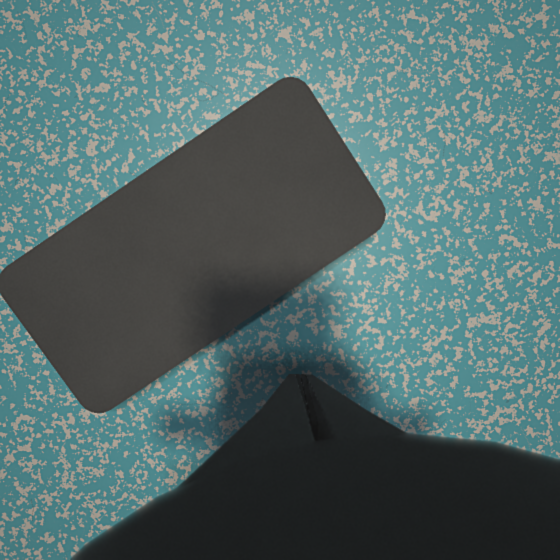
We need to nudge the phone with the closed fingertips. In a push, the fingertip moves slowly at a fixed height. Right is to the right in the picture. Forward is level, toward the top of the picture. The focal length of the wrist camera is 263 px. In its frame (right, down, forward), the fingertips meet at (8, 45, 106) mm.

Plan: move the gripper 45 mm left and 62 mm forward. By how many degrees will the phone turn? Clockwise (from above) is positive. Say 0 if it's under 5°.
0
